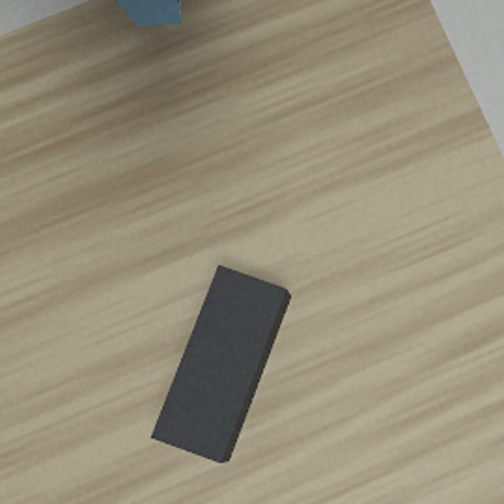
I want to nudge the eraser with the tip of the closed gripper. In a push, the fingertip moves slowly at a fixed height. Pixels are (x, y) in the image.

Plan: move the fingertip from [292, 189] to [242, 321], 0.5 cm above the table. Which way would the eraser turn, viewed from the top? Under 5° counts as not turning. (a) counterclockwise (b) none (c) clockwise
b
